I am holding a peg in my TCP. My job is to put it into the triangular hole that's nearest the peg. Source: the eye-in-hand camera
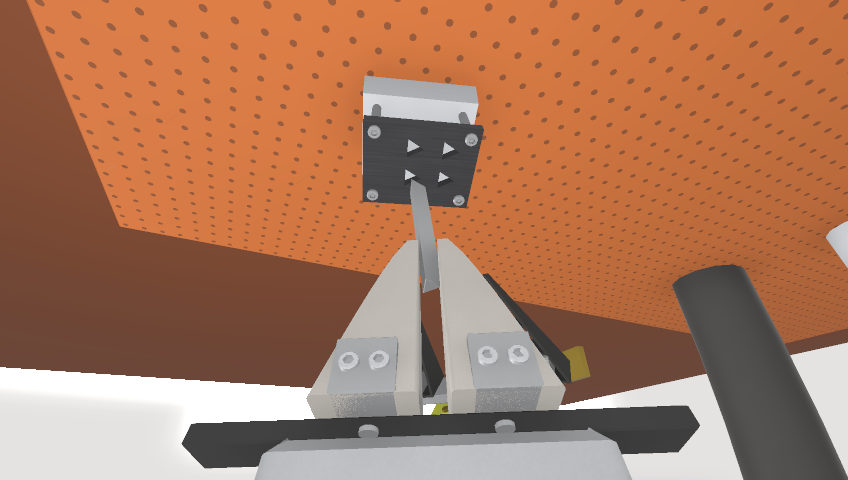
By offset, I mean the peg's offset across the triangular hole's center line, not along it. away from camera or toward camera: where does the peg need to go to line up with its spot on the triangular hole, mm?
toward camera, 3.4 mm

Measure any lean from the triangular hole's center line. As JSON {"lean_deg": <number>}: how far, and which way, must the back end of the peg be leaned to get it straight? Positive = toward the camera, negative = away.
{"lean_deg": 3}

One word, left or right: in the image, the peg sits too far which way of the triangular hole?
right

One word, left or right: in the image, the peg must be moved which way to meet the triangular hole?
left

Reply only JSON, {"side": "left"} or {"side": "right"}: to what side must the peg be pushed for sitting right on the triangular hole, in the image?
{"side": "left"}

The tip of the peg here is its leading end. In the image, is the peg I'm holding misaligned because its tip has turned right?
No
